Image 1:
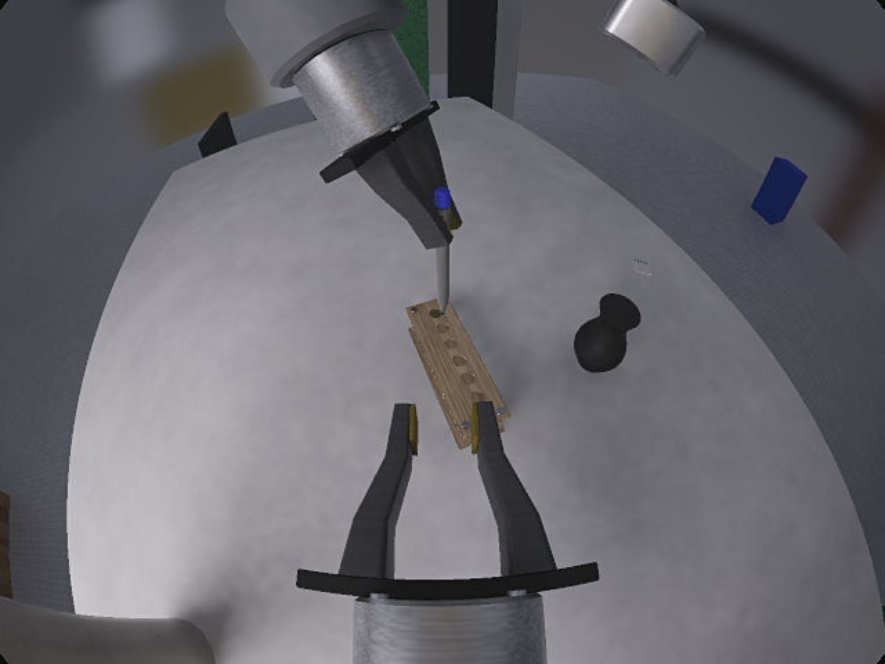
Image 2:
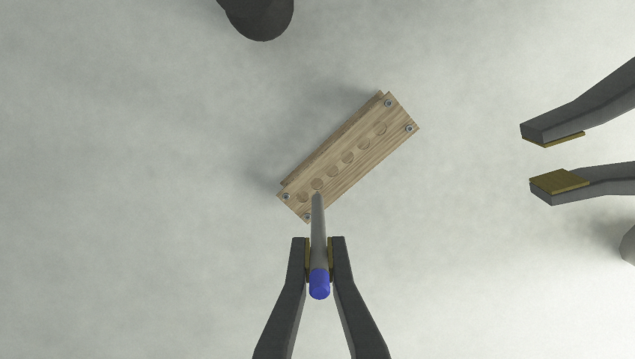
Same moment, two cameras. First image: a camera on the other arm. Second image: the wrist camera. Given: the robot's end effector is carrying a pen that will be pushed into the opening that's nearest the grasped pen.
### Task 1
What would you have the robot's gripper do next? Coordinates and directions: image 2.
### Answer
It's lined up and straight, so push it straight in.
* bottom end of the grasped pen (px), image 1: (443, 314)
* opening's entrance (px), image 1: (442, 327)
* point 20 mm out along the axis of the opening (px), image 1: (442, 309)
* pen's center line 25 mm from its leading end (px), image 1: (443, 288)
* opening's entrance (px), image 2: (316, 184)
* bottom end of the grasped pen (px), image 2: (317, 191)
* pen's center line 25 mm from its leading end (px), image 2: (317, 207)
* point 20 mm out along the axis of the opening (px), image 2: (317, 194)
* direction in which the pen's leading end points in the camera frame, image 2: [-0.01, -0.34, 0.94]
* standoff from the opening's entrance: 15 mm
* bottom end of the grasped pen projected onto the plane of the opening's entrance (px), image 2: (317, 183)
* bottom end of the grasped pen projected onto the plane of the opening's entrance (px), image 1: (443, 328)

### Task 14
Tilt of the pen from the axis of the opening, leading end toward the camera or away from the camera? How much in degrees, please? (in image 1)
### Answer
0.1° toward
